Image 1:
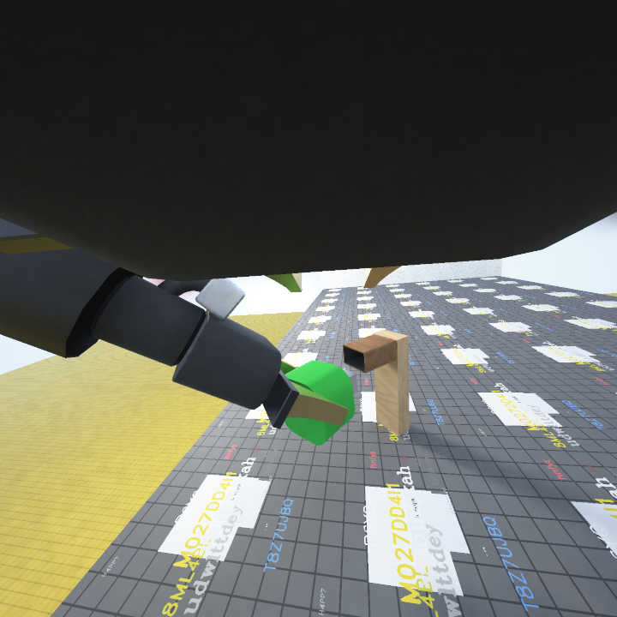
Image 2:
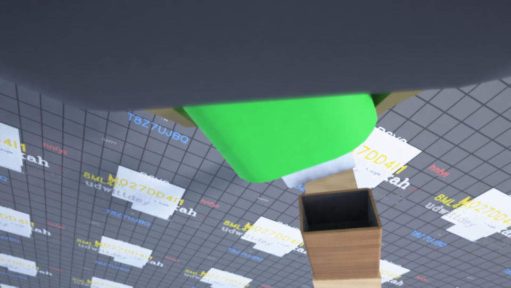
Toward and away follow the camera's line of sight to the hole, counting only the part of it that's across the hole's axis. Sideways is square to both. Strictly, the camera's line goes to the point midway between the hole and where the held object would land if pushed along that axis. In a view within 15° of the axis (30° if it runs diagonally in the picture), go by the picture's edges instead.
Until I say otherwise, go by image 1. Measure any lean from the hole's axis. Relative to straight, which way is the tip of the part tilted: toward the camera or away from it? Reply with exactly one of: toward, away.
away

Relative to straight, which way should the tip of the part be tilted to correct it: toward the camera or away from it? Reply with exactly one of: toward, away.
toward

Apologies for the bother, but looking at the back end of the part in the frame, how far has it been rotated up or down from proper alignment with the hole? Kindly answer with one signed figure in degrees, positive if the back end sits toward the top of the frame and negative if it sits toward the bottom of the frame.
-7.8°

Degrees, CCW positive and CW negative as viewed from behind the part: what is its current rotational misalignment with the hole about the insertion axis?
2.5°

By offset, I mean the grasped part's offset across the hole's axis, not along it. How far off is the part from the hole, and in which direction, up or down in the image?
14.7 mm down

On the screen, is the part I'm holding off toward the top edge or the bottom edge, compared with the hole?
bottom

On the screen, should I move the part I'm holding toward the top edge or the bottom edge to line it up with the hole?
top
